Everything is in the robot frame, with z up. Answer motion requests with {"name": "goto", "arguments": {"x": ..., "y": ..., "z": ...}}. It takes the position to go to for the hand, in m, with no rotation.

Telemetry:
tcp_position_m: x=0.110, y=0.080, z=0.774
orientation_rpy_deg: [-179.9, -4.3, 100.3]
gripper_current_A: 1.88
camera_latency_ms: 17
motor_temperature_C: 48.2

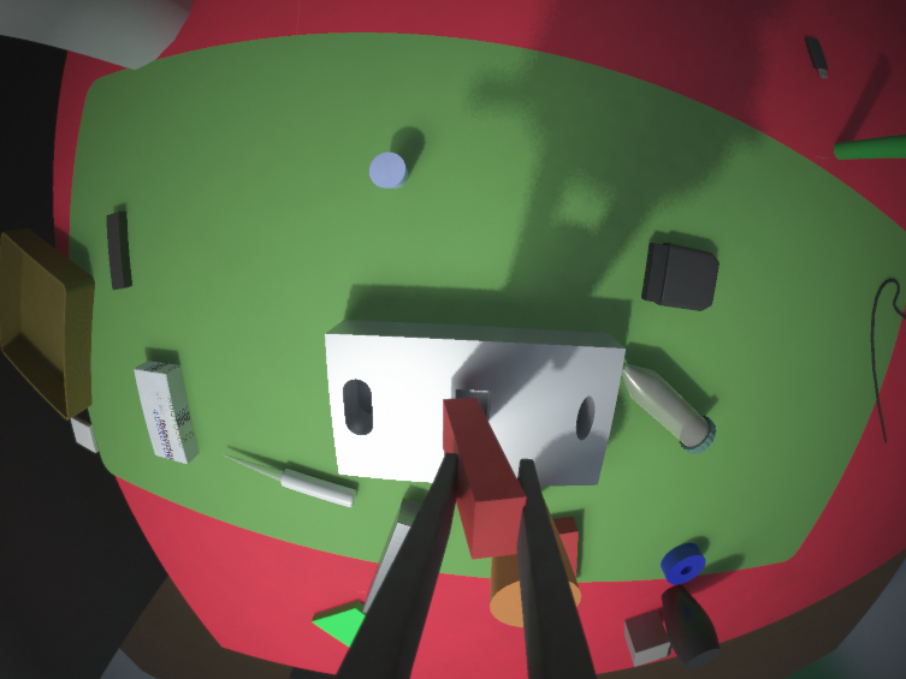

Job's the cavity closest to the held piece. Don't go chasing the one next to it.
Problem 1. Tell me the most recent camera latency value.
17 ms
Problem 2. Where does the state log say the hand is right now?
x=0.110, y=0.080, z=0.774
